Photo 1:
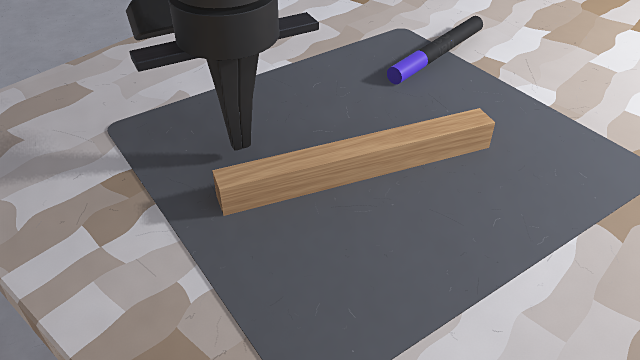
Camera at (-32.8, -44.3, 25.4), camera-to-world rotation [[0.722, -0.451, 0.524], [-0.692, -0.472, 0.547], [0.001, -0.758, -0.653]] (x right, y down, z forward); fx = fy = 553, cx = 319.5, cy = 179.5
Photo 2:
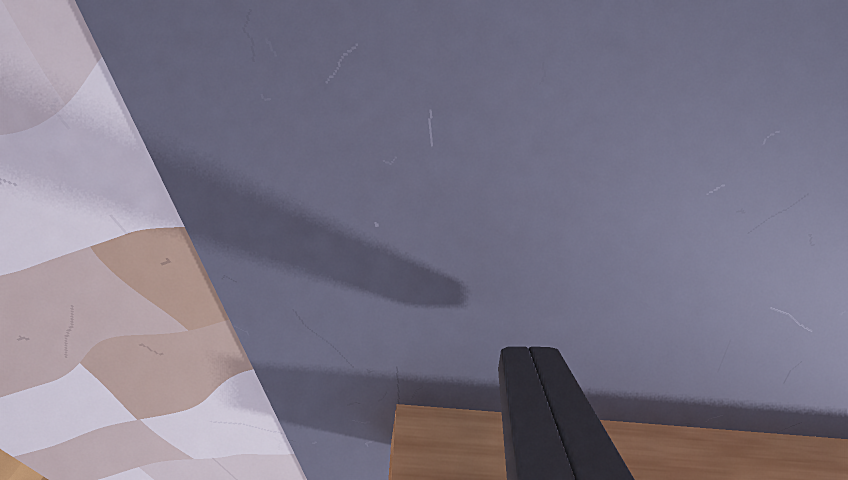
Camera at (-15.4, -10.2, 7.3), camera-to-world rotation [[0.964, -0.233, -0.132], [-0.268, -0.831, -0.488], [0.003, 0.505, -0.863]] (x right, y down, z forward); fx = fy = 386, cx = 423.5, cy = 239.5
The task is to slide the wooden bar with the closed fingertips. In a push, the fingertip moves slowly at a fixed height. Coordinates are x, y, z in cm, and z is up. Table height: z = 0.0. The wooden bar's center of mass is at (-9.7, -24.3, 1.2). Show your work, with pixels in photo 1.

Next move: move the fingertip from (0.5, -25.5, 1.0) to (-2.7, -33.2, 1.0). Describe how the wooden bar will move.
Center of mass: (360, 158)
Path: (460, 111) to (525, 174)
Looking along the push, its line passes 9.9 cm left of the center of mass.
Pushing on the left turns it clockwise.
Answer: It slides, and turns clockwise by about 30° (seen from above).
